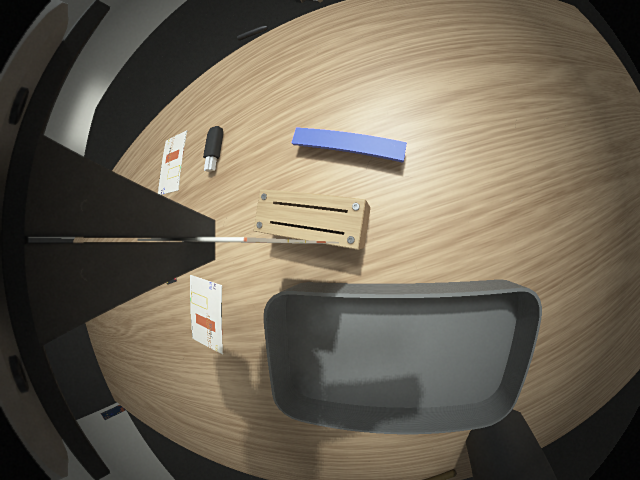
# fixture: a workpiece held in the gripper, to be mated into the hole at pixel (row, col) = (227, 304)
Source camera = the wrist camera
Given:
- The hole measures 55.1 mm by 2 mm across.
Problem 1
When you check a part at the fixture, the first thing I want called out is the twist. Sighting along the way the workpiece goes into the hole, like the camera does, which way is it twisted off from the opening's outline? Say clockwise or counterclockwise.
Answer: counterclockwise
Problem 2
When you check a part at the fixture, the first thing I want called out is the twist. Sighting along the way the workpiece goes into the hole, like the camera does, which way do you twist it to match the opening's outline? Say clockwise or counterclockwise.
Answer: clockwise
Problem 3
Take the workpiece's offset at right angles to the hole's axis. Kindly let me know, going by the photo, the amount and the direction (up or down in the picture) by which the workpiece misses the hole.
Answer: Down, 10.1 mm
